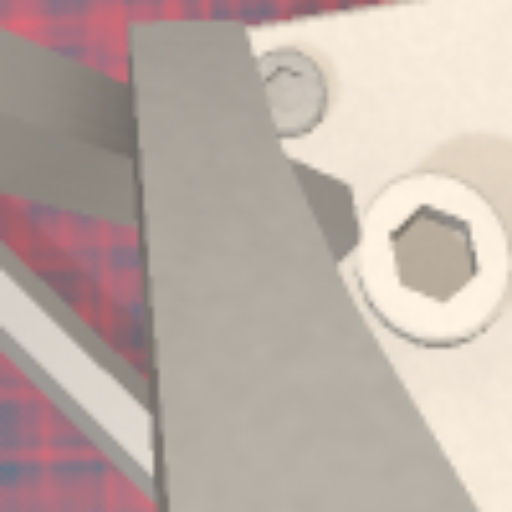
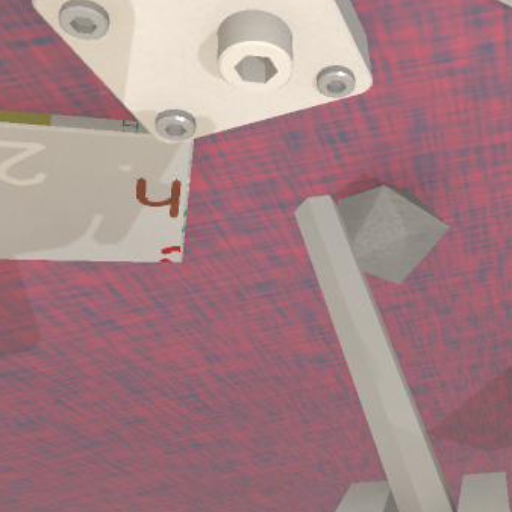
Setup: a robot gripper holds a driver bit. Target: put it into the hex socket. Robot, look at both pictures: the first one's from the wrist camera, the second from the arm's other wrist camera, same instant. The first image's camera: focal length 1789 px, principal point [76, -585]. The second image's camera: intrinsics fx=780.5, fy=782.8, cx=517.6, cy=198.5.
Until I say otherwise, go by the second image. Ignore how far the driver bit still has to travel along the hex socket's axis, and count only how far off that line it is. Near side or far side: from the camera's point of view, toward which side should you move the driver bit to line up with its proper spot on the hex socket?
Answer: Far side
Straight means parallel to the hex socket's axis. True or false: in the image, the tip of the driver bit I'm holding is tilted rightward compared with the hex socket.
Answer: False
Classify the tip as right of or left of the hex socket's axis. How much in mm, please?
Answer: Right, 7.0 mm
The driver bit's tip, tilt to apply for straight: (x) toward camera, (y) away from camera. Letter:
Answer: x
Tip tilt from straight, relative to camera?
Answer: 4° away from the camera.
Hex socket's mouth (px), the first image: [434, 253]
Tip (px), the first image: [315, 221]
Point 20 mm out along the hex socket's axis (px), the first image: [443, 217]
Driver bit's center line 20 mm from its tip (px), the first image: [207, 183]
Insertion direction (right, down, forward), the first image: [0.14, 0.50, 0.85]
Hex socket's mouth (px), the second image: [256, 69]
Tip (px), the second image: [315, 207]
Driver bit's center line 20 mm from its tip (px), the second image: [363, 336]
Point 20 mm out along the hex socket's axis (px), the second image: [258, 177]
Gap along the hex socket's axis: 27.2 mm
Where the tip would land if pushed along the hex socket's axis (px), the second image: [304, 56]
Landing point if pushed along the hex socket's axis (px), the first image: [326, 269]
